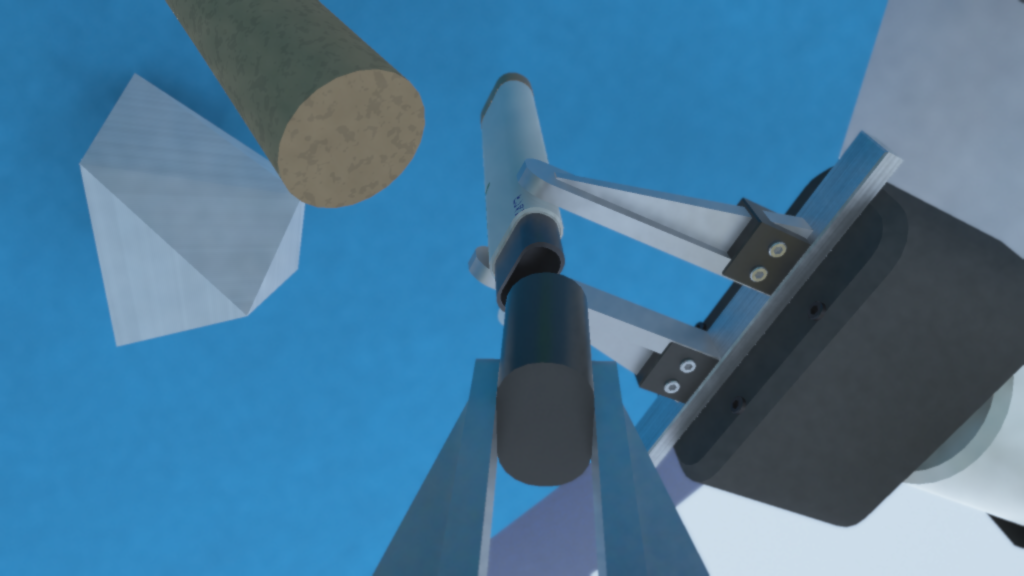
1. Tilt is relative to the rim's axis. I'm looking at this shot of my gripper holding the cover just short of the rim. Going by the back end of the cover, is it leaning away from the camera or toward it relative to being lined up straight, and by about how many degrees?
Toward the camera, 3°
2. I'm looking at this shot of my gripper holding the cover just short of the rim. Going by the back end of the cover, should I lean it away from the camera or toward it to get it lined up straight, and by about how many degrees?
Away from the camera, 3°
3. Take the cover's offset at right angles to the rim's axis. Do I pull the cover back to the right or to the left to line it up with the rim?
left
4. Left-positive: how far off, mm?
-1.8 mm
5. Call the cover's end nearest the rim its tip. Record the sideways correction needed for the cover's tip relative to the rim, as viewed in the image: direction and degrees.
Left, 5°
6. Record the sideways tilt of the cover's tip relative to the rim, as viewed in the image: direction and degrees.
Right, 5°
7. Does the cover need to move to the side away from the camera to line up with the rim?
Yes
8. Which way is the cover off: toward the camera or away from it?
Toward the camera, 1.8 mm.
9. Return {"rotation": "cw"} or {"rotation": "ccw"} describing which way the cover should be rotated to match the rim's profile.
{"rotation": "cw"}
